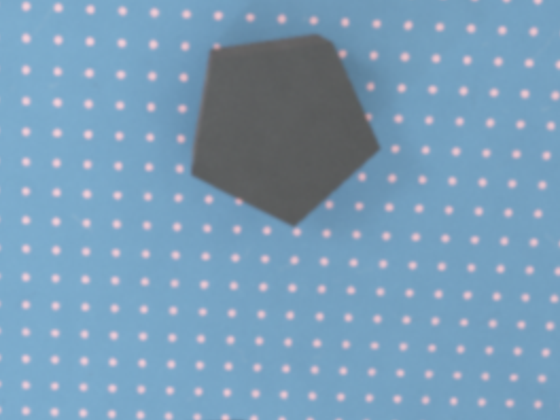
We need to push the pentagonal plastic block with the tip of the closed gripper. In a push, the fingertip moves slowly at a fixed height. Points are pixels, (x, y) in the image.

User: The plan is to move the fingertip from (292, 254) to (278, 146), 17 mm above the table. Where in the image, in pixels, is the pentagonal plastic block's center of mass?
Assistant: (277, 122)

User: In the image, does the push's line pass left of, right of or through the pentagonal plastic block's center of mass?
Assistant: Through it

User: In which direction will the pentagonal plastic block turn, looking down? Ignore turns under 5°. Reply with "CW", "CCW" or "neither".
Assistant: neither
